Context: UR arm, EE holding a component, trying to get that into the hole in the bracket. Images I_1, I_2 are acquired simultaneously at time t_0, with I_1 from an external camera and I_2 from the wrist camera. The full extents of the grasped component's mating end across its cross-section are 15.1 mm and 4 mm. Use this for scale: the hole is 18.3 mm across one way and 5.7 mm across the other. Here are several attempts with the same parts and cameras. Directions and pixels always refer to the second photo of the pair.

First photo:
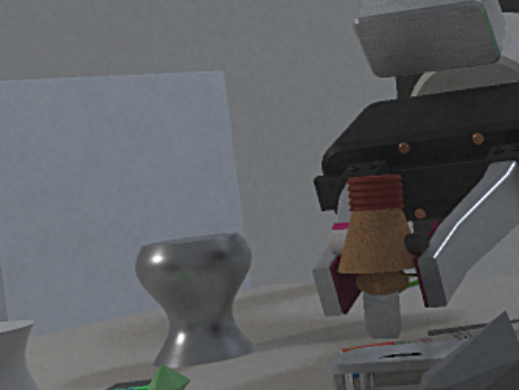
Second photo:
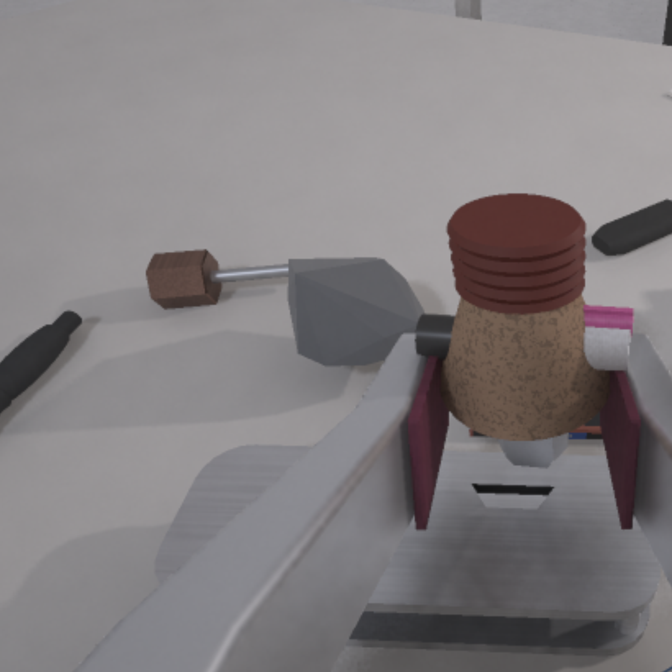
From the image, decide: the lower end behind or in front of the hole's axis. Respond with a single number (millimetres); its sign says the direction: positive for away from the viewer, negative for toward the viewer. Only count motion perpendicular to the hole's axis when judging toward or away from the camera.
+3.6
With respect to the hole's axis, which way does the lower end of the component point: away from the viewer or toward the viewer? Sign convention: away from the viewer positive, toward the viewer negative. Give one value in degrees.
0
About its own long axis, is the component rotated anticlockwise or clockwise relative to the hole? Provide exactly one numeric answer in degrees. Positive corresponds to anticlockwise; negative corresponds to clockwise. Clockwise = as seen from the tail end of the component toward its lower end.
-6
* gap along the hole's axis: 7.4 mm

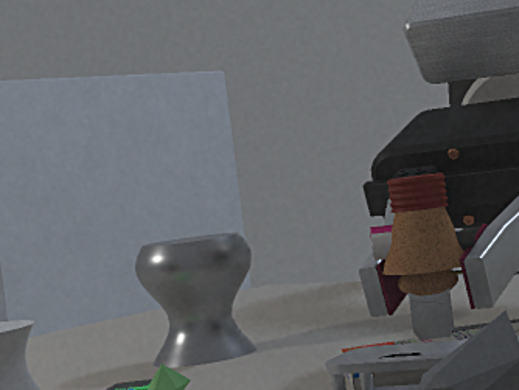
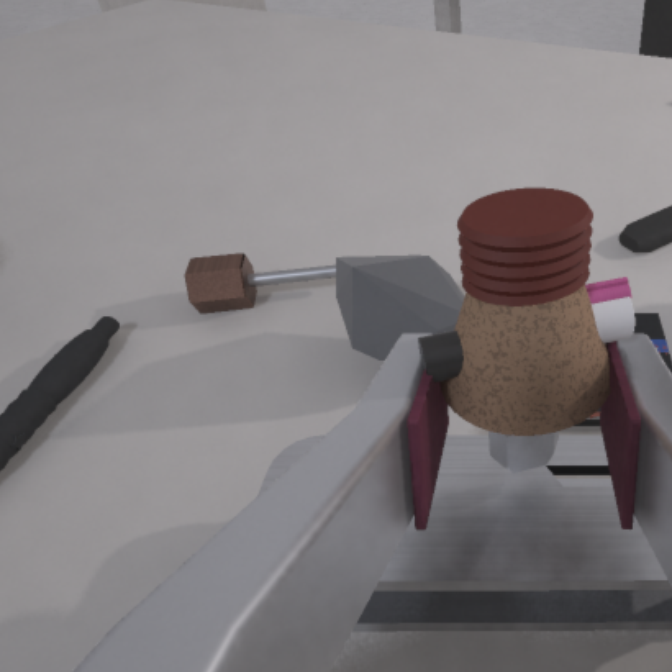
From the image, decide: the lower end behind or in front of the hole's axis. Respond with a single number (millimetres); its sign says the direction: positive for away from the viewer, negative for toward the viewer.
-2.2
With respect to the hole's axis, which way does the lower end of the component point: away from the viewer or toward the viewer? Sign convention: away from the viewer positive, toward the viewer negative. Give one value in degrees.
-1
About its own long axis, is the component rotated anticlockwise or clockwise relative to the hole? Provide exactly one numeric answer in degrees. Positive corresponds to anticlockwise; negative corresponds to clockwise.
+18
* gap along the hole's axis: 5.3 mm

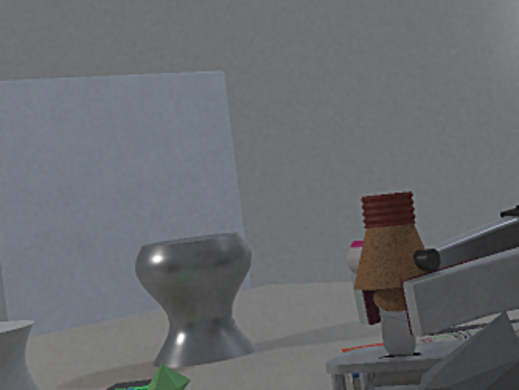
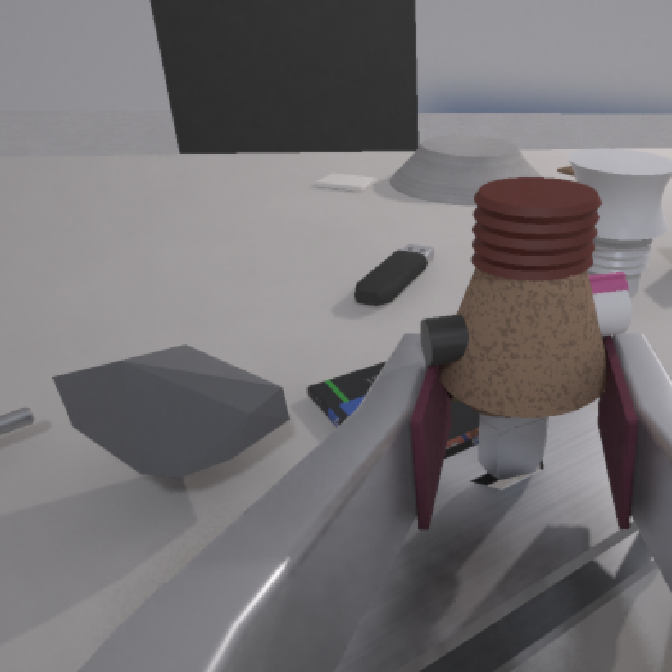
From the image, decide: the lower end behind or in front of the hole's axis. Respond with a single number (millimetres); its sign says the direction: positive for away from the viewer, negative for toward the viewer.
-0.3
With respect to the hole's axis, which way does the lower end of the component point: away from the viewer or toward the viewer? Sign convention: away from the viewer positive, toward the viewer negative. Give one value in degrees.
+2
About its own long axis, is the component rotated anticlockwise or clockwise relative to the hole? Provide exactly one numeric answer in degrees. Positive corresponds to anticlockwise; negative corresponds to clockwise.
-16
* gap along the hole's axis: 0.2 mm

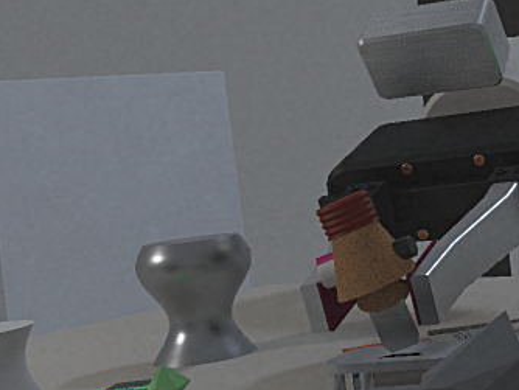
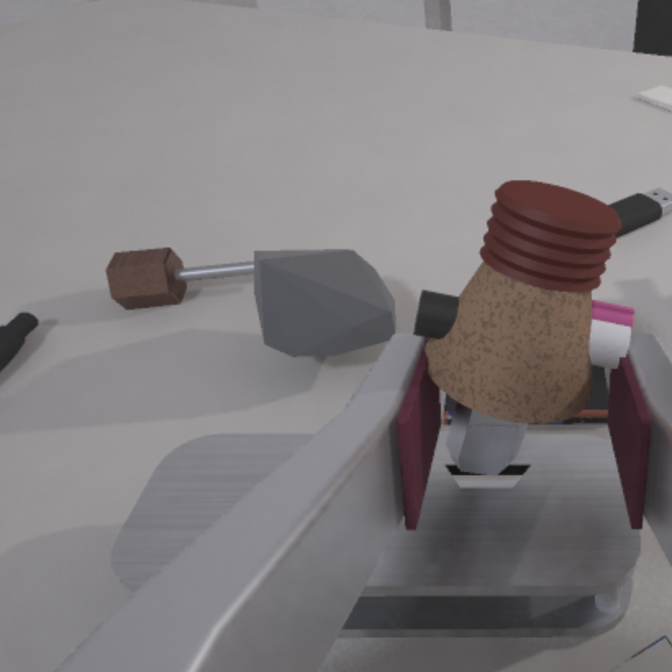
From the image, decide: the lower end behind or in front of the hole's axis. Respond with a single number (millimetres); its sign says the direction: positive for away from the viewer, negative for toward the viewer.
-0.1
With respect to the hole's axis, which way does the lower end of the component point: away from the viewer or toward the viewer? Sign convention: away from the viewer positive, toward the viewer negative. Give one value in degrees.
-7
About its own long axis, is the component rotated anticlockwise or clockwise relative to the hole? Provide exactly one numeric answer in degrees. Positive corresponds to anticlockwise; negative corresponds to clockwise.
+3
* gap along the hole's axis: 2.8 mm

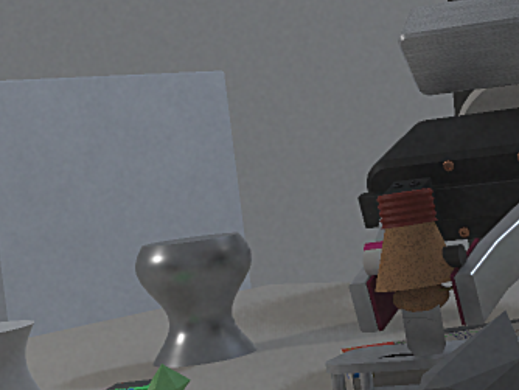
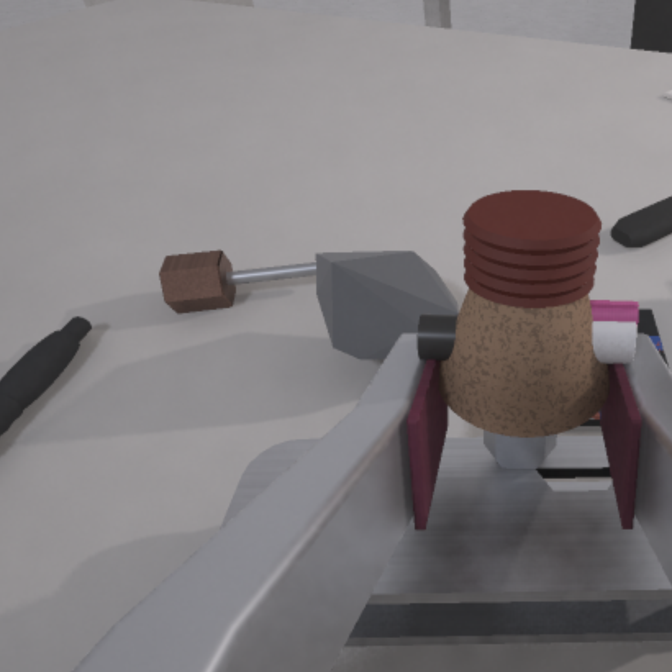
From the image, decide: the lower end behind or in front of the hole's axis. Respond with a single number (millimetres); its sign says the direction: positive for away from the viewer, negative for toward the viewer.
+3.1
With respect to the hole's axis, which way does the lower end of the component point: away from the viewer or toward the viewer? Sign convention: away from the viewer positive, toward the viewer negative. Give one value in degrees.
0
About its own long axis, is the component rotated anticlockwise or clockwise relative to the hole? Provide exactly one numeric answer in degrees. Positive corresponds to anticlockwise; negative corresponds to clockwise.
-1
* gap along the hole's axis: 0.4 mm
